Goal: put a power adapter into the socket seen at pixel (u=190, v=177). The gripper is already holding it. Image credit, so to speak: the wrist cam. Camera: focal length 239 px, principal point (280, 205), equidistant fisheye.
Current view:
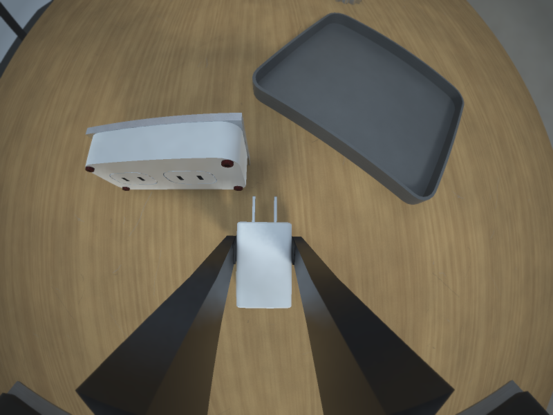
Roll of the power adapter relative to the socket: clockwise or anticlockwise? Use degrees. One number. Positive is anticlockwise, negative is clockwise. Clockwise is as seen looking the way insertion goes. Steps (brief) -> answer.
Across its tip, its midline runs from (253, 196) to (276, 197)
Matched to the socket, that would run from (253, 197) to (276, 197)
So it's rolled about 1° clockwise
Answer: -1

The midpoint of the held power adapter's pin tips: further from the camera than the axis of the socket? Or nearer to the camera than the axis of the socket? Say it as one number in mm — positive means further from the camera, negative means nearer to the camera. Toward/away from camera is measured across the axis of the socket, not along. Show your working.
Tip at (264, 197), socket at (190, 177)
Gap along the axis ≈ 8.4 mm
Pushed straight in, it lands at (265, 183)
Its miss has a component of 1.6 px further from the camera
Scale that way ≈ 0.5 px/mm
Offset = 1.6 / 0.5 = 3.2 mm
Answer: +3.2

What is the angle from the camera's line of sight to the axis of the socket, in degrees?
73

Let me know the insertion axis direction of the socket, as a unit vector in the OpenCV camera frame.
[0.00, -0.98, 0.20]

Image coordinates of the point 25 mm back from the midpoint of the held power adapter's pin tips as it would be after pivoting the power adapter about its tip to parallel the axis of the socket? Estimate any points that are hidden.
(264, 238)
